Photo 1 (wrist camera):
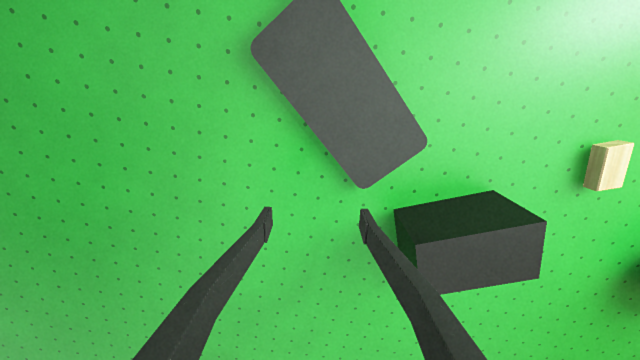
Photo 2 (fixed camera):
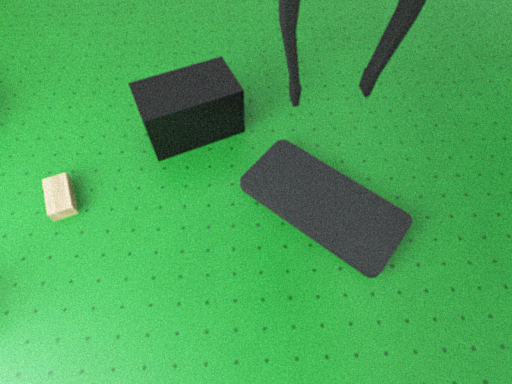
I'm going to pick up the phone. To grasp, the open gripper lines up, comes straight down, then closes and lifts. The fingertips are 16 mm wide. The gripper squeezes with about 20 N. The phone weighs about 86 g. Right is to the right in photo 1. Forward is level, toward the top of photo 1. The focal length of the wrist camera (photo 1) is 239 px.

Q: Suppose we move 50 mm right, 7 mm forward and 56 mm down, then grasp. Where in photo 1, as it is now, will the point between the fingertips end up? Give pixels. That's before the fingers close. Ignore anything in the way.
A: (369, 180)

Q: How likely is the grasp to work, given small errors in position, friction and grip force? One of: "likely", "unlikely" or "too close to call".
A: unlikely

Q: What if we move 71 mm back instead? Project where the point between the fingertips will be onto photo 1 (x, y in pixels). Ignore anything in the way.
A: (316, 290)

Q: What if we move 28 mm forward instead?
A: (315, 181)

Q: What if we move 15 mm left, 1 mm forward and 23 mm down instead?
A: (298, 201)

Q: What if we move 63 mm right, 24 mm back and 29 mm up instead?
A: (411, 270)
